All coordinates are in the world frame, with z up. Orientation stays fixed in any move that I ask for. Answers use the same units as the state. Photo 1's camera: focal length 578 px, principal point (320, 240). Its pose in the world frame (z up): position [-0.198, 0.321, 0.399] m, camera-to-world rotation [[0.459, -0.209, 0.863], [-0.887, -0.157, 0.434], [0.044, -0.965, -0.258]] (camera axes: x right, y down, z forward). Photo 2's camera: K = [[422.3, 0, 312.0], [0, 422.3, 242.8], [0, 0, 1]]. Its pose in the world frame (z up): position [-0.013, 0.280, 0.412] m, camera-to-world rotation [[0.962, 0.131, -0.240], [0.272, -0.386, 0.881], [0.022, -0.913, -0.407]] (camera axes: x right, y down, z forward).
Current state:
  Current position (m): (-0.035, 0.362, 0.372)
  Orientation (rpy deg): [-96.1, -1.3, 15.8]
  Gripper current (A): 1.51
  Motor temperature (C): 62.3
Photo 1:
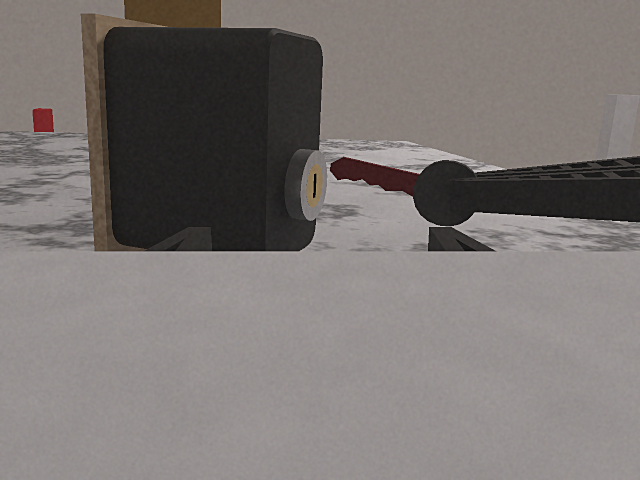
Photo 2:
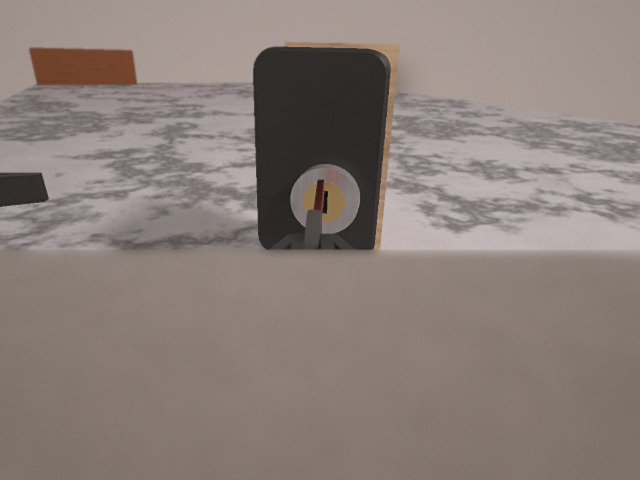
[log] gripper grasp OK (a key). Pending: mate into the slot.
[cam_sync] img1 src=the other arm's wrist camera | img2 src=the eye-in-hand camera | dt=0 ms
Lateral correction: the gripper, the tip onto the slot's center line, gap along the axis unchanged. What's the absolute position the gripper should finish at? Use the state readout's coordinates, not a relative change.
(-0.035, 0.362, 0.366)
